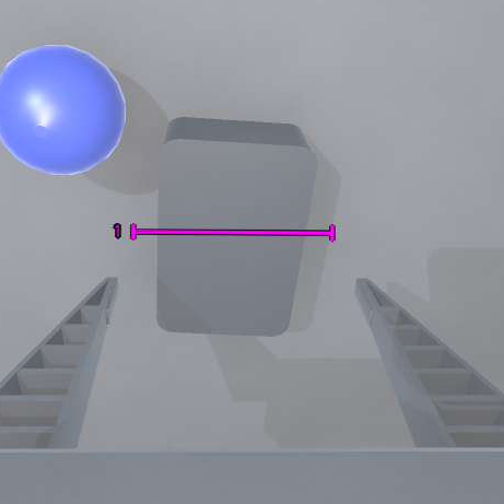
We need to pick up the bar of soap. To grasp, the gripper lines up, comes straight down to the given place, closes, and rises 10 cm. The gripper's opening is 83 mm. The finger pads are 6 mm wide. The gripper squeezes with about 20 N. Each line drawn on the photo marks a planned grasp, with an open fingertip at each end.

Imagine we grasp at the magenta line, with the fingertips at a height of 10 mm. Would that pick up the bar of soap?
Yes
